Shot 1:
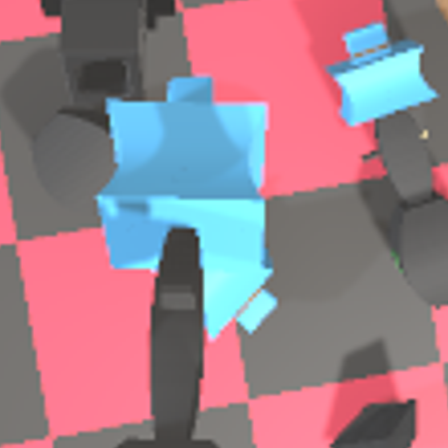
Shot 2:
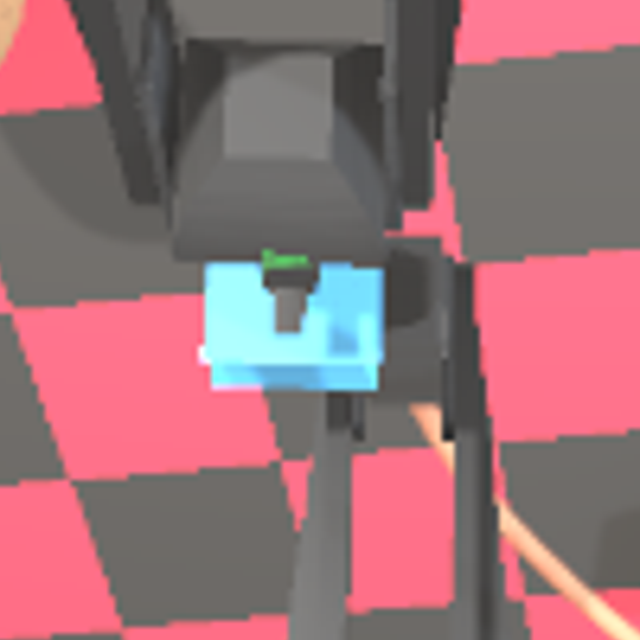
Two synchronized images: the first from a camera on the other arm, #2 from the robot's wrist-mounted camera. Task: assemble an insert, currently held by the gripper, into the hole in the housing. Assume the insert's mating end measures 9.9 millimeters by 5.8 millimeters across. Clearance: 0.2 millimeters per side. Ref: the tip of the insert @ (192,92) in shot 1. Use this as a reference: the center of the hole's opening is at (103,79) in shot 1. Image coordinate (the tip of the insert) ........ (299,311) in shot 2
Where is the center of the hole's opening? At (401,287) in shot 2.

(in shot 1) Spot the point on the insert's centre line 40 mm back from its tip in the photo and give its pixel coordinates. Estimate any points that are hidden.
(173,411)
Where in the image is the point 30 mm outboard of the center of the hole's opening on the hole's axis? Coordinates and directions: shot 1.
(92,299)
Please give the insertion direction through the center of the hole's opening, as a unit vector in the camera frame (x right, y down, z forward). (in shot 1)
[-0.03, -0.83, 0.56]
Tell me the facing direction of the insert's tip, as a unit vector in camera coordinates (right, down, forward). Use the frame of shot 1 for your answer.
[0.02, -0.81, 0.58]
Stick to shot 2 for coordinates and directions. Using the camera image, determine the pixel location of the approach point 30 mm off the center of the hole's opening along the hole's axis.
(394,206)
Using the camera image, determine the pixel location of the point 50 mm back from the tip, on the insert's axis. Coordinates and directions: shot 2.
(285,177)
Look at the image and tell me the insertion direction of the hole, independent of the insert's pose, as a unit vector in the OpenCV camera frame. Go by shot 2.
[-0.01, 0.37, 0.93]
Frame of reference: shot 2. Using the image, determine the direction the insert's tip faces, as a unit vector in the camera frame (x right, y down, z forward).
[-0.05, 0.34, 0.94]
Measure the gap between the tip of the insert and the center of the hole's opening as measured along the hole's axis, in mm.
5 mm
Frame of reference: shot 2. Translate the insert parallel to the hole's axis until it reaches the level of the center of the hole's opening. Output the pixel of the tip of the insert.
(301,322)
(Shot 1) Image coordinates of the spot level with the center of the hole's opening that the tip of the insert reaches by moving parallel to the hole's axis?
(192,62)
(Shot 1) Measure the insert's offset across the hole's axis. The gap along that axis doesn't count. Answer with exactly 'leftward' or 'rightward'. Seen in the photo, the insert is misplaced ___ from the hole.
rightward
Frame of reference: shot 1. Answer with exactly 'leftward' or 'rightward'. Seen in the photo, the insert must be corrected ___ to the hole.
leftward
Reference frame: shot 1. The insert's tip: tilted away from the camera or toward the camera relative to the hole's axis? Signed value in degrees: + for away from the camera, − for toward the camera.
1.2
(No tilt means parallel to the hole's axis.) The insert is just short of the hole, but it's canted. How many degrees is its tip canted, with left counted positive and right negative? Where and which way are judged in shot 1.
-2.9°
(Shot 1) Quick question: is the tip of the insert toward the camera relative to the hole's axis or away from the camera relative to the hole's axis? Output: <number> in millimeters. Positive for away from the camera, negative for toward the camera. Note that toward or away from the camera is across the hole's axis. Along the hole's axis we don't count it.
-5
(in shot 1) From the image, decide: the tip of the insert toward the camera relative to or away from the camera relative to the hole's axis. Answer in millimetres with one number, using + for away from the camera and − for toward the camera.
-5
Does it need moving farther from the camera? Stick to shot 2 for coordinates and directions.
Yes.
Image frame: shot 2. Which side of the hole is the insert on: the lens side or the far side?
the lens side
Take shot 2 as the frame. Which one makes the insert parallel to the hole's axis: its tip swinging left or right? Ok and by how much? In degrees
Right, 2.5°
